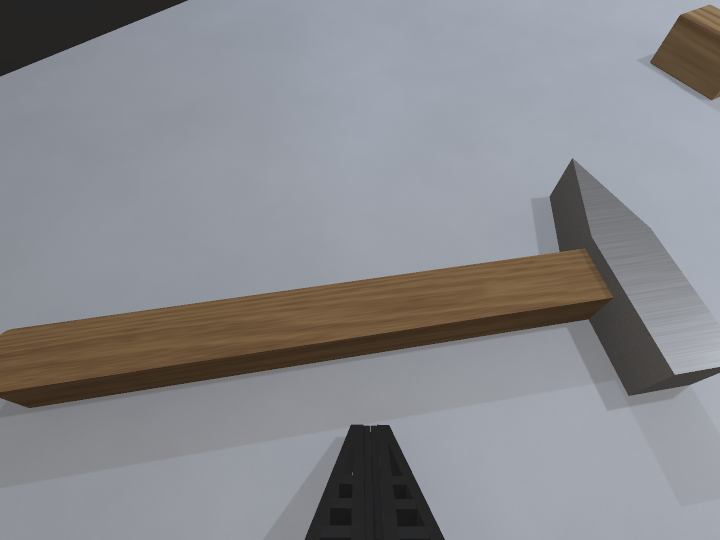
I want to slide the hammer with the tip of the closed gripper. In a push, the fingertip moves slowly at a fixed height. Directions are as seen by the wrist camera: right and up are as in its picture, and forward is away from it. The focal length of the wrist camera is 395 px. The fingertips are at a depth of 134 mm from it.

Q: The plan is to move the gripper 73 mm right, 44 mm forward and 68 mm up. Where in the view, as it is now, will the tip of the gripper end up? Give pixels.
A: (529, 243)

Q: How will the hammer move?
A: It slides, and turns clockwise by about 45° (seen from above).

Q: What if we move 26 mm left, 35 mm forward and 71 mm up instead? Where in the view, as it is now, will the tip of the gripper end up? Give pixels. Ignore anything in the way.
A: (307, 234)

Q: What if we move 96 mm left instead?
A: (86, 435)

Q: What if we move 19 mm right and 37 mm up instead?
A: (424, 326)
